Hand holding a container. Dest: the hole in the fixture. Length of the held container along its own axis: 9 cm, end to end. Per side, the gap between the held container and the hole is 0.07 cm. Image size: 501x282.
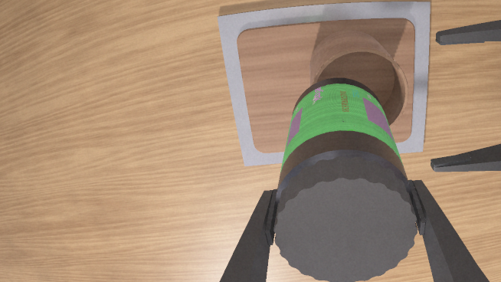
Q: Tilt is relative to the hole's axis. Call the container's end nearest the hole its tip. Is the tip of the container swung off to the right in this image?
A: Yes.

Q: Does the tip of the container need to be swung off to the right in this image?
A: No.

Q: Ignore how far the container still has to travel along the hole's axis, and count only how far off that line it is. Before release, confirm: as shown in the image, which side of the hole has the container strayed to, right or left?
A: Left

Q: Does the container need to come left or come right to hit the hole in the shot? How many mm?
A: Right, 15.0 mm

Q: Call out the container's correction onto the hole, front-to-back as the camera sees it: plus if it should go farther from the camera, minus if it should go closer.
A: -6.7 mm

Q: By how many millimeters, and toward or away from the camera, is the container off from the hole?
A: 6.7 mm away from the camera.
